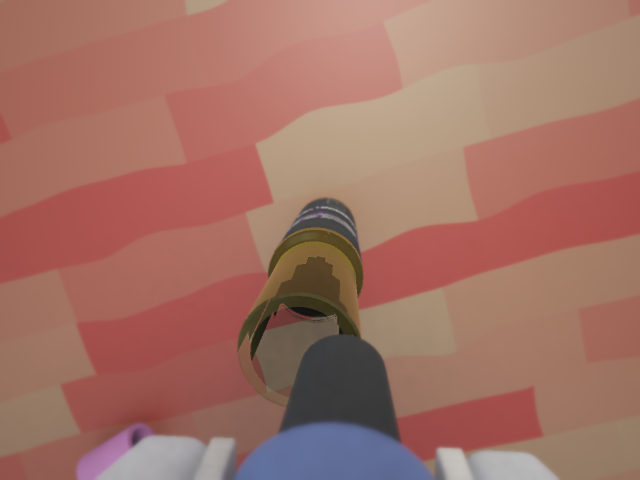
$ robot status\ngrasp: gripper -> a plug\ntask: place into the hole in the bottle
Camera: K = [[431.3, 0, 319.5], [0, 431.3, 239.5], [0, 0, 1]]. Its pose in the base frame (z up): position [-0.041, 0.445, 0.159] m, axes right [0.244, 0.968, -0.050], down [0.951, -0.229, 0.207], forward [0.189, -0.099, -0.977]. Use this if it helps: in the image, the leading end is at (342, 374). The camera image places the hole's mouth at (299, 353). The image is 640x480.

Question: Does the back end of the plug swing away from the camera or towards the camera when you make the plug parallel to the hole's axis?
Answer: towards
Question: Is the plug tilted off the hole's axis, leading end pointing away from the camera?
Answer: no
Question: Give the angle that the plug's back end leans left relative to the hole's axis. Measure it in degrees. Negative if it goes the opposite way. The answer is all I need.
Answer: 1
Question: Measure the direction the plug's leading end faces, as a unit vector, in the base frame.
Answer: [-0.03, 0.04, -1.00]
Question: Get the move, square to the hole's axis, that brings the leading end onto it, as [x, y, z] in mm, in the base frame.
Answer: [-2.9, -5.6, 0.0]
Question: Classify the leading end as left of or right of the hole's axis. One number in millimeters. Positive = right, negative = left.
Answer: 6.2
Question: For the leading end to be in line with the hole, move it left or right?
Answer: left
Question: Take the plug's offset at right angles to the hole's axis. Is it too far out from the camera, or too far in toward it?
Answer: Too far out from the camera, 0.8 mm.
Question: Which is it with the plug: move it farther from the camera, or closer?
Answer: Move it closer to the camera, 0.8 mm.
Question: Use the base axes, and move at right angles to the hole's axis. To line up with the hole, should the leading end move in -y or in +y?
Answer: -y
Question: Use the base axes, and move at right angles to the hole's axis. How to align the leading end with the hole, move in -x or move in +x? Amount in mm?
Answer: -x, 2.9 mm
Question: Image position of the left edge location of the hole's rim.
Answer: (250, 348)
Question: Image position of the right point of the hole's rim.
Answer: (348, 359)
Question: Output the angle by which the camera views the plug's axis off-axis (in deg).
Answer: 31°
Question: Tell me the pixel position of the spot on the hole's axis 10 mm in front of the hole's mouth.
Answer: (291, 392)
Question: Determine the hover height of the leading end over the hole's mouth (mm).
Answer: 2.9 mm
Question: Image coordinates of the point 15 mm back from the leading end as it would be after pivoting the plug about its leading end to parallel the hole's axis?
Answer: (342, 450)
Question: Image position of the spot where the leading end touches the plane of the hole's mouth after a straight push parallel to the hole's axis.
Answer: (342, 364)
